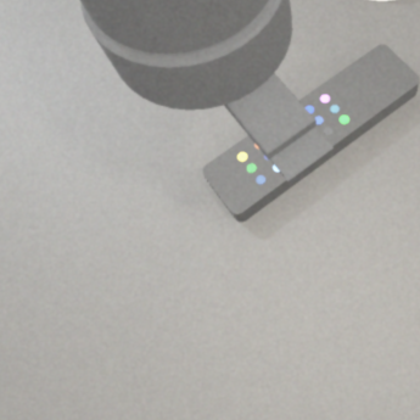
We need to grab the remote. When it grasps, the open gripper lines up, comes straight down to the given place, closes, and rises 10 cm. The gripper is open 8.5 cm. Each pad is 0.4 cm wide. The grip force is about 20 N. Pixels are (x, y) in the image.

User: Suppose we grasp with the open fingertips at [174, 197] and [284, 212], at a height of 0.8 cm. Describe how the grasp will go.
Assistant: A finger catches its edge, and pushes it aside.
